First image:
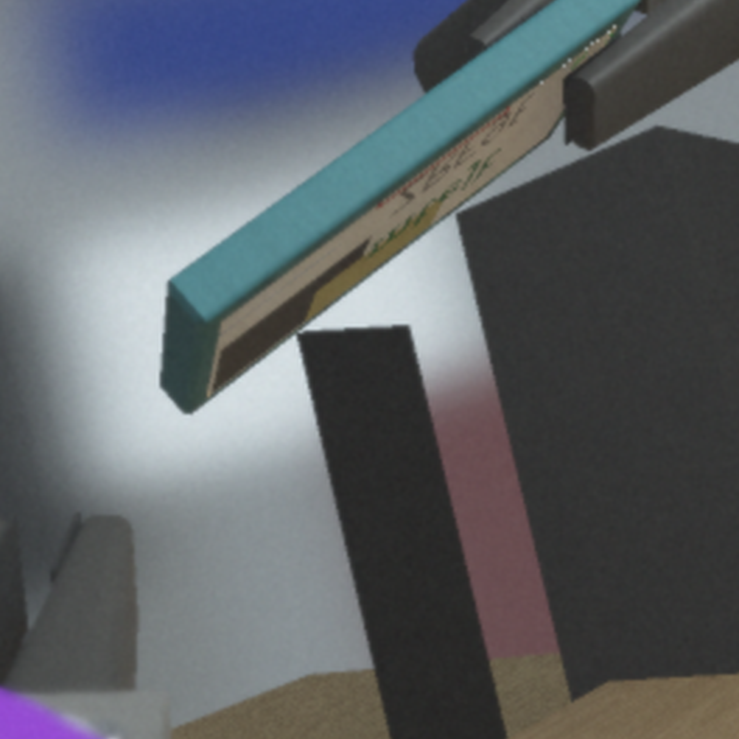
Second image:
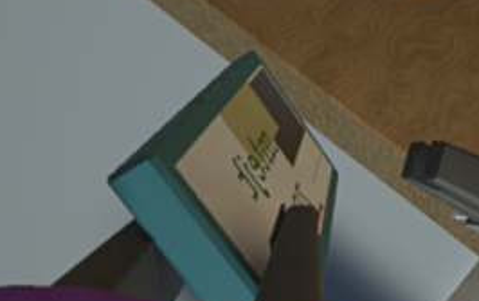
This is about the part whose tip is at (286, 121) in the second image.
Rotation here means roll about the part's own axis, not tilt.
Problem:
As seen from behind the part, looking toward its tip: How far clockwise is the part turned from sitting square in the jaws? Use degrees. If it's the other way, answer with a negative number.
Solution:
-31
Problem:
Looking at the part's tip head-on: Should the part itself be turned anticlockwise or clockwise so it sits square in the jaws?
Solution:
anticlockwise
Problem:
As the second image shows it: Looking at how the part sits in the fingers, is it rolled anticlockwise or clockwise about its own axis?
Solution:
anticlockwise
